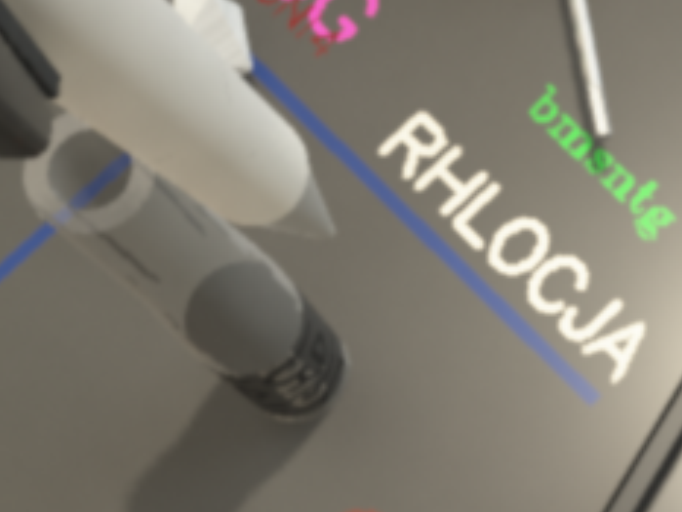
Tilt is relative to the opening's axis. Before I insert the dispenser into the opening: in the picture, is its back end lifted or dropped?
Dropped
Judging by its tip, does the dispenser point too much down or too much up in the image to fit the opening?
up
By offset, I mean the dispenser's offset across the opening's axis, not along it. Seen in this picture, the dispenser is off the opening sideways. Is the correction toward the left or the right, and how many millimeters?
Toward the left, 32.6 mm
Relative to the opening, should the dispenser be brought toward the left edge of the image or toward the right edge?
It should be brought toward the left edge.
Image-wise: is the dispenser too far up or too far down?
Too far down
